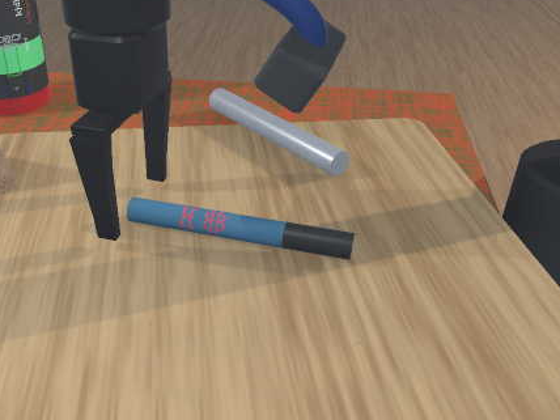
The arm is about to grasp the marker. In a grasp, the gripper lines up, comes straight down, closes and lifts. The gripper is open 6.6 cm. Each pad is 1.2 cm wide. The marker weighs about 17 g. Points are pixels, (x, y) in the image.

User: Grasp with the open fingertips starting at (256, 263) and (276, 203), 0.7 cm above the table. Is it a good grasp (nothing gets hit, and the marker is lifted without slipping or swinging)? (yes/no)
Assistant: yes
